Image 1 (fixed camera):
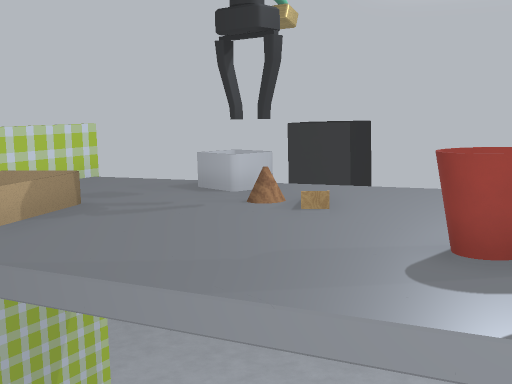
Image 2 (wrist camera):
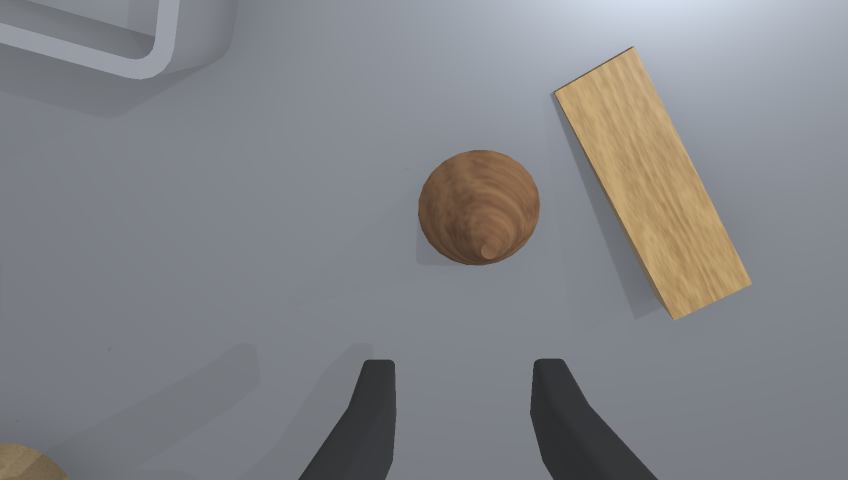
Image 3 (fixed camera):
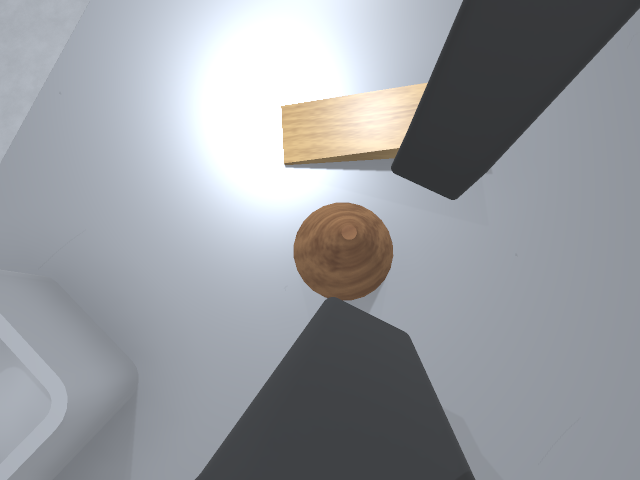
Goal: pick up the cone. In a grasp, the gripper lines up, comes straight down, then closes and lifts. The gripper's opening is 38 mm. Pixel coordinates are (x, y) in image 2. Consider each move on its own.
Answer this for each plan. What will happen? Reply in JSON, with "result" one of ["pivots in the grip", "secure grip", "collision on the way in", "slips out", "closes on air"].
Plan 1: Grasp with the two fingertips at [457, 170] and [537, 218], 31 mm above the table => {"result": "slips out"}
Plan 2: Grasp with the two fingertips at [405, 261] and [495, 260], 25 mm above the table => {"result": "collision on the way in"}
